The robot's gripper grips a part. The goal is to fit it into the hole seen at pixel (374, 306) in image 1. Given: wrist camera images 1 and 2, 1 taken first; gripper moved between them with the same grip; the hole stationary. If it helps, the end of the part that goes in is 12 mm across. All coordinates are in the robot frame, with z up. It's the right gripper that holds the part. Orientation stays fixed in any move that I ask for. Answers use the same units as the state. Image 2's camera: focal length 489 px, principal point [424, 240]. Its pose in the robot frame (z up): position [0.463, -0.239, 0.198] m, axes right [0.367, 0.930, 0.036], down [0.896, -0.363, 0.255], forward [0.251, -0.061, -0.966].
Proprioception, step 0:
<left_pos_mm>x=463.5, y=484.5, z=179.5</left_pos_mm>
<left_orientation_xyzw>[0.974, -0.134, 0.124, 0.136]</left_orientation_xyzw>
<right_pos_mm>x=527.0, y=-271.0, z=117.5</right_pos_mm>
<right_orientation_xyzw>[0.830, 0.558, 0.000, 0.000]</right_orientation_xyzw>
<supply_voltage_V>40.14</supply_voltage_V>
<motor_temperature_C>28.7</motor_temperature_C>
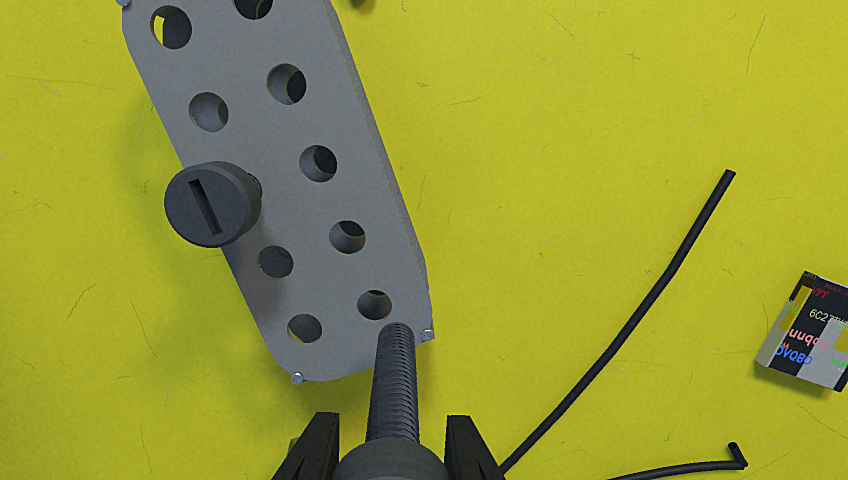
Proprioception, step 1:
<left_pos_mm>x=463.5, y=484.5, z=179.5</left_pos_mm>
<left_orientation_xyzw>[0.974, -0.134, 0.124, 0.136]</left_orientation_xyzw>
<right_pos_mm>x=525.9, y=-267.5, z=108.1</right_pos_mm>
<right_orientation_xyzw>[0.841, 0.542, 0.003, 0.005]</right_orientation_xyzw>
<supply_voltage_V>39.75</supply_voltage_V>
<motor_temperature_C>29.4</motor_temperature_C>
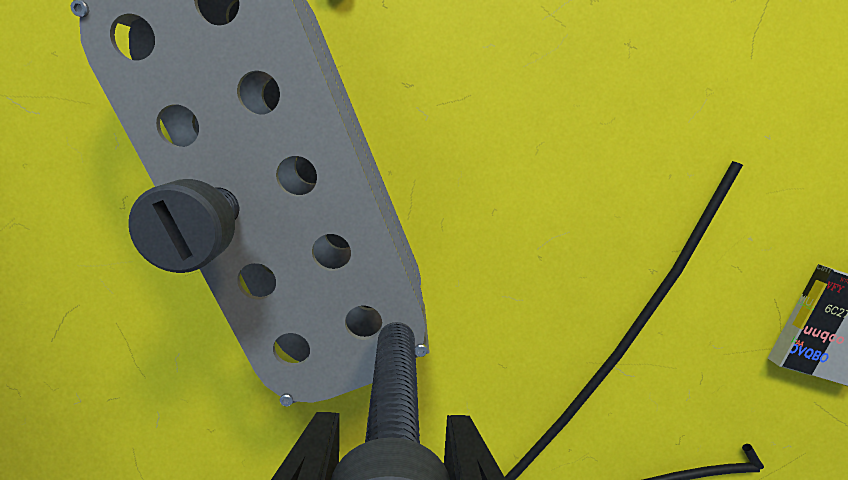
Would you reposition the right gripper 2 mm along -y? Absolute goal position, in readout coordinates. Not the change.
x=525.9, y=-269.5, z=108.1
